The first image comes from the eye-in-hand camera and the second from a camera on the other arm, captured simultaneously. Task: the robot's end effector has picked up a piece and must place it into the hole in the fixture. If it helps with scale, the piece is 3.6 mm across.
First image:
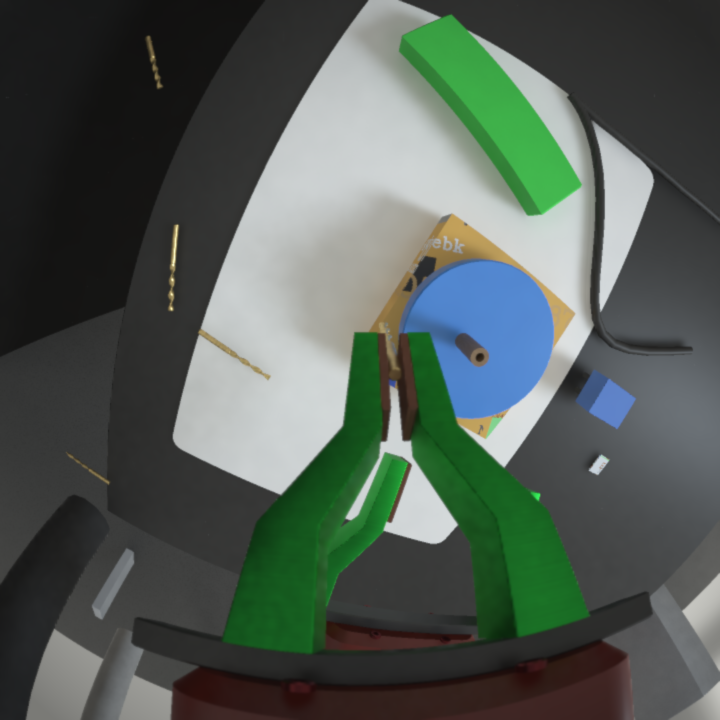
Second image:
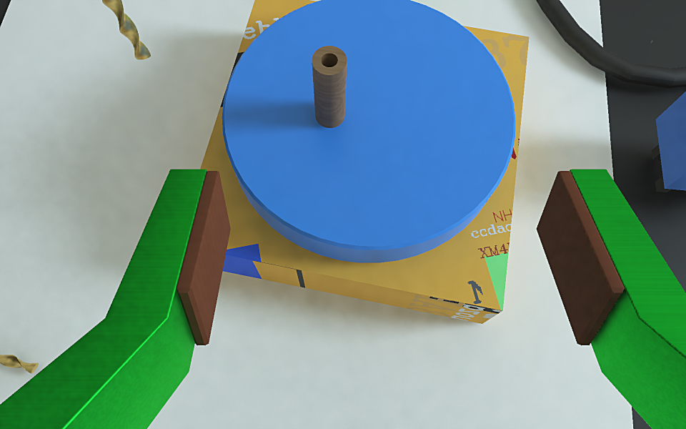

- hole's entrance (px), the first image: (479, 357)
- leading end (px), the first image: (383, 324)
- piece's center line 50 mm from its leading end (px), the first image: (394, 371)
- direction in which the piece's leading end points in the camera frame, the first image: [0.01, -0.33, 0.95]
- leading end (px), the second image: (143, 56)
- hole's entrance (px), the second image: (329, 60)
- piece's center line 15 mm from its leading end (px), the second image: (118, 12)
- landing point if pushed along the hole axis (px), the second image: (146, 62)
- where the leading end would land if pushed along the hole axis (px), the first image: (383, 323)
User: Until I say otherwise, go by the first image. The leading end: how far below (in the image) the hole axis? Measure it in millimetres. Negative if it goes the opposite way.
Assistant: -14
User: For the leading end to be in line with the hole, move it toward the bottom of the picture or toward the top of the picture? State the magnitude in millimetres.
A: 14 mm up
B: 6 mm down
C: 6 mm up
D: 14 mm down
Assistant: D
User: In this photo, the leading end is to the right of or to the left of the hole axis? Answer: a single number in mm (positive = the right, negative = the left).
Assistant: -41
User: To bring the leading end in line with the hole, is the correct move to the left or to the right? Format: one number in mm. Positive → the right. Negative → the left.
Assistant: 41
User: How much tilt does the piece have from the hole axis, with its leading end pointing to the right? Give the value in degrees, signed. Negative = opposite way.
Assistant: 1
